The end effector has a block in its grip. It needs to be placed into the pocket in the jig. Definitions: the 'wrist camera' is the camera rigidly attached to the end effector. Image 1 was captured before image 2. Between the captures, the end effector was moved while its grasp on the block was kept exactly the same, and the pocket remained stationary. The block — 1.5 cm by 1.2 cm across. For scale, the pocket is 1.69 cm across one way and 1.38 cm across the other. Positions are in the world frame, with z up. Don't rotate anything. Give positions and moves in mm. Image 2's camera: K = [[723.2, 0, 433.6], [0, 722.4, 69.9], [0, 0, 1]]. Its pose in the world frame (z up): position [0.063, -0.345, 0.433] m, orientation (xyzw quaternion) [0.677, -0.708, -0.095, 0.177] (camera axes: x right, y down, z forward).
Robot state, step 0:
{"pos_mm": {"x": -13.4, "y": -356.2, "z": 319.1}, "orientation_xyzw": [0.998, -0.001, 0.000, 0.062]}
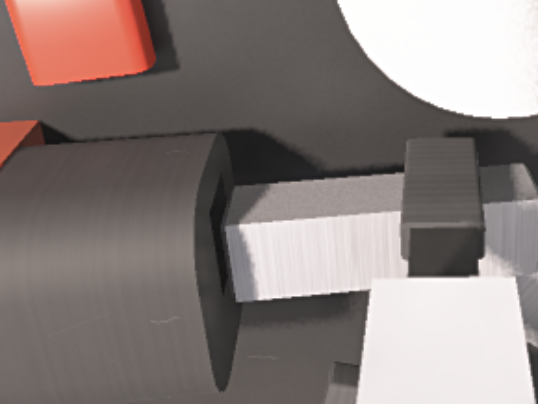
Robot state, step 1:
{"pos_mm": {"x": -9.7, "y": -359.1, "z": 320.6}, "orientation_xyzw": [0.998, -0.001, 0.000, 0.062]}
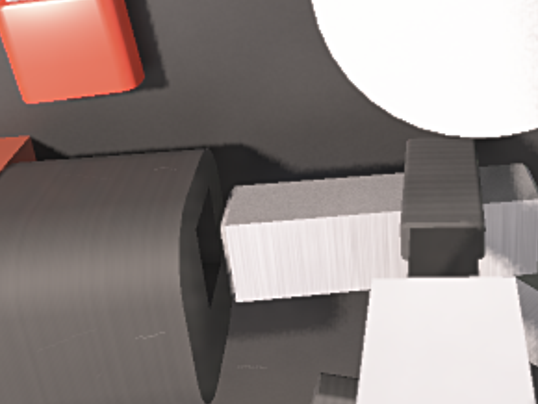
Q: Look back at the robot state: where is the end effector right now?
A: {"x": -9.7, "y": -359.1, "z": 320.6}
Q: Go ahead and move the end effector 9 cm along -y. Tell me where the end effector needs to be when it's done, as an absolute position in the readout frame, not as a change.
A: {"x": -9.7, "y": -449.1, "z": 320.6}
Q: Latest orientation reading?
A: [0.998, -0.001, 0.000, 0.062]
